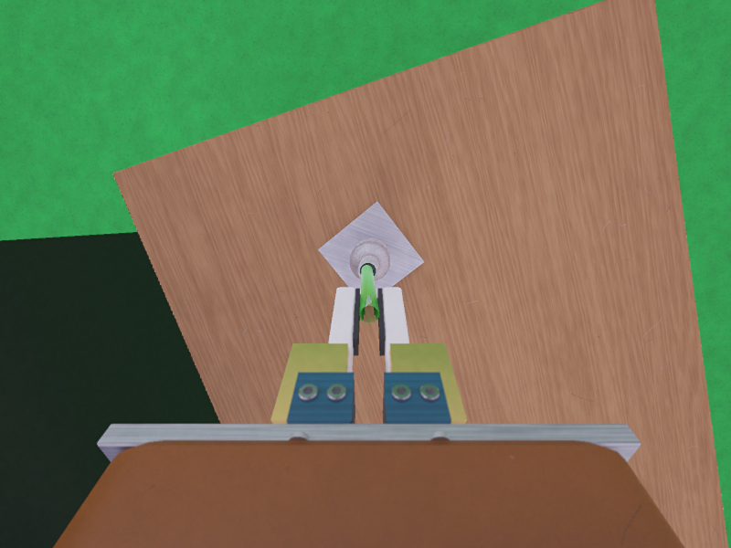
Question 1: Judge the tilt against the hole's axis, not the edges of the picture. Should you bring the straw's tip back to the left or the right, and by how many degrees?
The right, 3°
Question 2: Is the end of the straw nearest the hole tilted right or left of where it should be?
left
